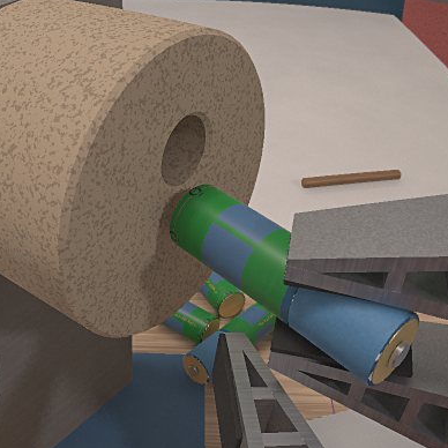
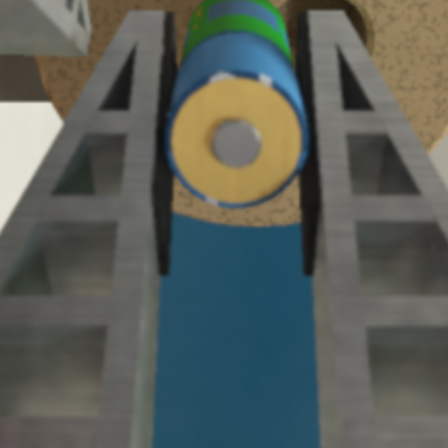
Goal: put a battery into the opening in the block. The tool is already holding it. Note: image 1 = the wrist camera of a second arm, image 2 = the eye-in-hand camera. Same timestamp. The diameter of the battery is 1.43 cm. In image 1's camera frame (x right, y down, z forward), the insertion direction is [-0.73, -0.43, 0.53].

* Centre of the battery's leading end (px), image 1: (194, 215)
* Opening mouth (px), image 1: (188, 152)
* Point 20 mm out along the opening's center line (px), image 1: (274, 186)
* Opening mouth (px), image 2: (317, 41)
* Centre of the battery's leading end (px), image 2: (236, 36)
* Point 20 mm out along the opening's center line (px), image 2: (328, 101)
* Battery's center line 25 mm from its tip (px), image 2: (236, 79)
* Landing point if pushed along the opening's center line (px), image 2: (236, 25)
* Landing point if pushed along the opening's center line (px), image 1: (179, 208)
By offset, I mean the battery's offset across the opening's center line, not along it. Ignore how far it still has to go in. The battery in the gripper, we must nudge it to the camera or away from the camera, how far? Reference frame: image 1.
To the camera, 5 mm.
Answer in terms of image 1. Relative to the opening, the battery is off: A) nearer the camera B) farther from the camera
B
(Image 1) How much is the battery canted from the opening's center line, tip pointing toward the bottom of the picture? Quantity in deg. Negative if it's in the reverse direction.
-7
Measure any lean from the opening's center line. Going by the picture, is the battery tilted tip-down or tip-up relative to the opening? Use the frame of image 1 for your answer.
tip-up
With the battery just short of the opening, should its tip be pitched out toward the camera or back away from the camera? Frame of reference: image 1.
Out toward the camera
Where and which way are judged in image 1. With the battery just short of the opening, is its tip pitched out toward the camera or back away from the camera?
Back away from the camera
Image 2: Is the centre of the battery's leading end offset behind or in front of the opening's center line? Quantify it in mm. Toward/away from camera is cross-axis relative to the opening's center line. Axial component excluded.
4 mm in front
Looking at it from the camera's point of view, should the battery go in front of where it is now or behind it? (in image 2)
behind
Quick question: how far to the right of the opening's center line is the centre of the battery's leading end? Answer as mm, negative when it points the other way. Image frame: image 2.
-12
